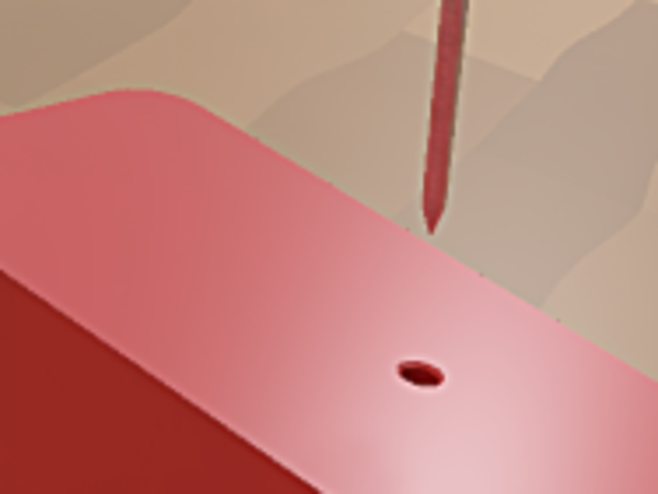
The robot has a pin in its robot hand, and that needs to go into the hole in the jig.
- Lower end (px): x=430, y=234
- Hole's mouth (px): x=420, y=373
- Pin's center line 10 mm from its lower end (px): x=442, y=121
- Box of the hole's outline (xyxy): [401, 363, 440, 384]
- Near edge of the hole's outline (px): x=418, y=383
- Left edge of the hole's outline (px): x=401, y=368
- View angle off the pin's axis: 46°
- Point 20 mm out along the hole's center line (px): x=486, y=109
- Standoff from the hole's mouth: 10 mm
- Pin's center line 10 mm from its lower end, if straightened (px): x=463, y=95
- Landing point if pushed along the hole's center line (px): x=401, y=356
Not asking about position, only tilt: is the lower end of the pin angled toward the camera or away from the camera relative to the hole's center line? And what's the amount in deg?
Away, 21°
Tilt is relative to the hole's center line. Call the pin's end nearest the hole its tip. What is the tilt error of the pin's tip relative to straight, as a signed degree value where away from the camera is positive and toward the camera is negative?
+21°
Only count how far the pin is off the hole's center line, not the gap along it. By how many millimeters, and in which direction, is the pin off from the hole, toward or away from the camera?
2 mm away from the camera
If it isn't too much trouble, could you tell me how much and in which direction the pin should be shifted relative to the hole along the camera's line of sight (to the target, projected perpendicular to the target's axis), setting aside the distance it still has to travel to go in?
2 mm toward the camera
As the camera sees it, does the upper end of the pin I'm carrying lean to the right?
No
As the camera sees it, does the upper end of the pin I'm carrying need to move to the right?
Yes
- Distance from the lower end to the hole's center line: 3 mm
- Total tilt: 22°
